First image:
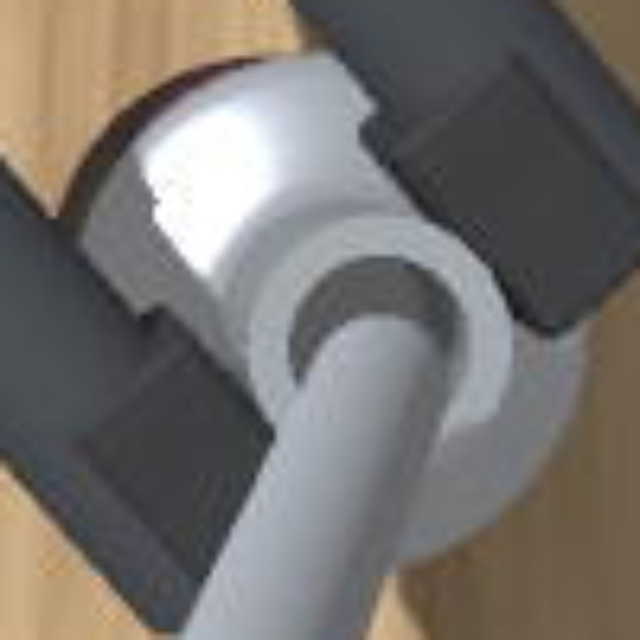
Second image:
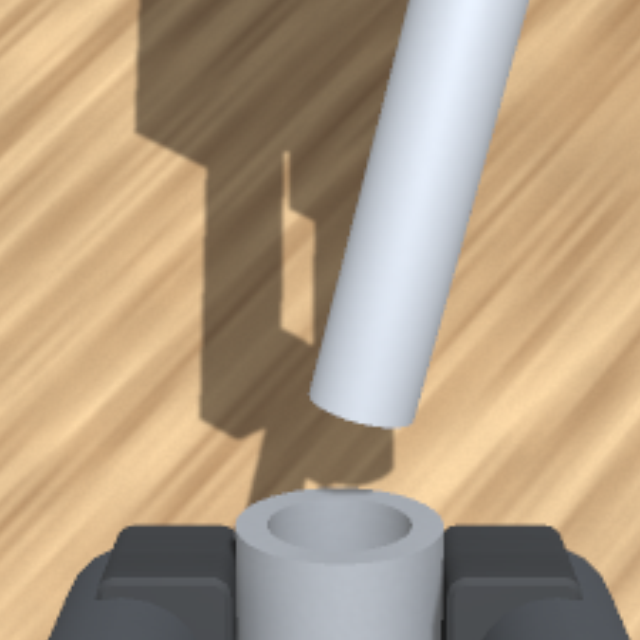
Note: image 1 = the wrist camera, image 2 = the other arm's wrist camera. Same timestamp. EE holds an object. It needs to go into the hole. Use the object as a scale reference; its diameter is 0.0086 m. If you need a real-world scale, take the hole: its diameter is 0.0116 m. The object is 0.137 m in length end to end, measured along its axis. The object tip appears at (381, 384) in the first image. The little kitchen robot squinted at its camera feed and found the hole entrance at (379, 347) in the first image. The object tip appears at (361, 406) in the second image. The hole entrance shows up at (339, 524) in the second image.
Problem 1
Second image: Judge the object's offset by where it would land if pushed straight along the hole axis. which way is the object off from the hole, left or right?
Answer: right
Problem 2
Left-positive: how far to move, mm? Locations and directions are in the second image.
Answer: 1.7 mm
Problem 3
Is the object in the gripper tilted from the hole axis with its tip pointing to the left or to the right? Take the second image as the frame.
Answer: Left
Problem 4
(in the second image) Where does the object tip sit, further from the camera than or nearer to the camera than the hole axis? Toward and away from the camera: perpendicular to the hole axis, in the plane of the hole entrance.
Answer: Further
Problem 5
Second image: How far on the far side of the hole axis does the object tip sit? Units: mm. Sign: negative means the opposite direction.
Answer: 0.7
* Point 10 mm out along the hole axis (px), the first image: (394, 356)
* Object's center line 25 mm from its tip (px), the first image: (340, 481)
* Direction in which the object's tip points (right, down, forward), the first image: [0.13, -0.30, 0.94]
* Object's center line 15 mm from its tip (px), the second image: (409, 225)
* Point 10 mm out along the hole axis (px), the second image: (340, 406)
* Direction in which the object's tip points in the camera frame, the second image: [-0.24, 0.91, 0.35]
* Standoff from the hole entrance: 9.7 mm
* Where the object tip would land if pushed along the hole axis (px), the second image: (360, 521)
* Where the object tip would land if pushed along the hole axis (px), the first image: (367, 374)
